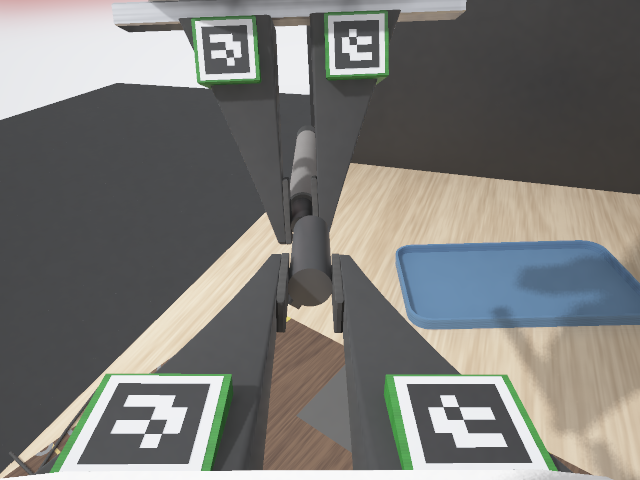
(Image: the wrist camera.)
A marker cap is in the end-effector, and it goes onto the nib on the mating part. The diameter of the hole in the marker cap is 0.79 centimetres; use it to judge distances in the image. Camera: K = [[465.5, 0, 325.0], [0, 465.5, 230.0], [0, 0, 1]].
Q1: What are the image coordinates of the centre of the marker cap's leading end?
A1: (311, 231)
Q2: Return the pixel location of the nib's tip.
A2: (300, 241)
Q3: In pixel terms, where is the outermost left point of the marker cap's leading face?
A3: (293, 230)
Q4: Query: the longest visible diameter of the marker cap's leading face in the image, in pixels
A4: 36
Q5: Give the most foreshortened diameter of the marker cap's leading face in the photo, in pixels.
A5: 32
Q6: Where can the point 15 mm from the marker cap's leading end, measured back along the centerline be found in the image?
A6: (310, 257)
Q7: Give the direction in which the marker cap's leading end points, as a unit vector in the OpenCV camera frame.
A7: [-0.02, -0.43, 0.90]
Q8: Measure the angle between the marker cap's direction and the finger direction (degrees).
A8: 0
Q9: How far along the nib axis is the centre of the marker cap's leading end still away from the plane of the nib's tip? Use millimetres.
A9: 1.4 mm
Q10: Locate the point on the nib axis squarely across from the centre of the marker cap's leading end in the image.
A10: (300, 243)
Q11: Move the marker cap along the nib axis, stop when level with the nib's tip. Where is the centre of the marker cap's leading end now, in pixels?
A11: (311, 229)
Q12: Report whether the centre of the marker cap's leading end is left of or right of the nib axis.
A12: Right
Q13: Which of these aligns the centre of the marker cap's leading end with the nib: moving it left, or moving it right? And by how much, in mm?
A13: 2.9 mm left
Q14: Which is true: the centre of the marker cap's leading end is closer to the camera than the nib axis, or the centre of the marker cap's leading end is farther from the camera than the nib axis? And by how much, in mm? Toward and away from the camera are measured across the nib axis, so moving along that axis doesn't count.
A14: 3.9 mm closer
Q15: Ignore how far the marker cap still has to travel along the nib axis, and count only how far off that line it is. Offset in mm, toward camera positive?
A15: 3.9 mm
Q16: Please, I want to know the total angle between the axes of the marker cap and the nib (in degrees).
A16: 0
